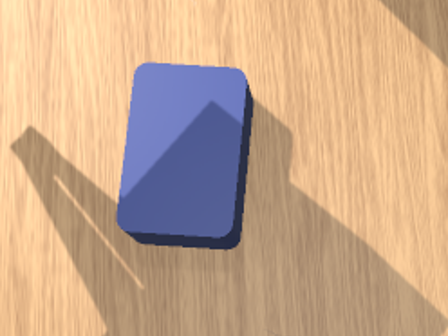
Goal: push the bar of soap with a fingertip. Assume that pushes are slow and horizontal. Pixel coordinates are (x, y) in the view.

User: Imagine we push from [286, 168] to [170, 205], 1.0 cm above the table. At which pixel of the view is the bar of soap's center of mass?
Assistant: [188, 157]

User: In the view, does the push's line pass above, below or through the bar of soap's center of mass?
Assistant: Below it

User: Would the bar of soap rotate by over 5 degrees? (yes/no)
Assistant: yes
